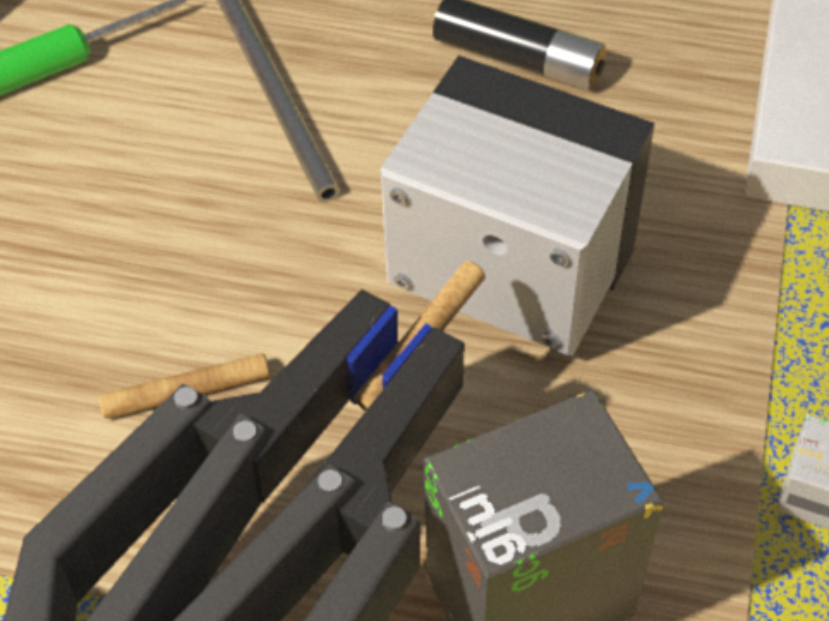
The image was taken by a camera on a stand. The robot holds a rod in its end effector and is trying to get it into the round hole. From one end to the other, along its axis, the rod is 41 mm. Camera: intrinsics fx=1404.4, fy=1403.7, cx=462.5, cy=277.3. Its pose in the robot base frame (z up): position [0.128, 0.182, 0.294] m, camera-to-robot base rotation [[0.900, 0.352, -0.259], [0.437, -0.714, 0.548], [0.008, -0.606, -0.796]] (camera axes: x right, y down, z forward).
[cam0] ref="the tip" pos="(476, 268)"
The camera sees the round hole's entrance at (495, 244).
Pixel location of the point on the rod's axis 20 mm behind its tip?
(423, 333)
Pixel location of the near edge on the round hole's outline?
(499, 238)
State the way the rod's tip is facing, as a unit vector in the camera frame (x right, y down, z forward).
[0.59, -0.73, 0.35]
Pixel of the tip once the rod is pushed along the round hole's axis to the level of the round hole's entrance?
(495, 236)
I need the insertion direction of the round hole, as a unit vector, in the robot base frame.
[0.00, 1.00, 0.00]
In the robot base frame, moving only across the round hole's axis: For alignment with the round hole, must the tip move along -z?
Yes
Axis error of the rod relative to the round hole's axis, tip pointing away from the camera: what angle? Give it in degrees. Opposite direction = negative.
-13
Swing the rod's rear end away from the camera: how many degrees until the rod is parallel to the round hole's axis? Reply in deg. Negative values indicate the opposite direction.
-13
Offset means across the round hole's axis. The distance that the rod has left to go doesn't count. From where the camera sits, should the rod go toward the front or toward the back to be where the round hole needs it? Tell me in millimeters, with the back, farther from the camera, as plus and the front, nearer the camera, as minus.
+2.9 mm
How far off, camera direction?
2.9 mm too close to the camera.
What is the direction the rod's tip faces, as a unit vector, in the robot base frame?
[0.19, 0.97, 0.17]
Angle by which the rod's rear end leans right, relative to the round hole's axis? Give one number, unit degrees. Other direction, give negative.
-7
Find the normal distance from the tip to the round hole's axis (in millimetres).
3.1
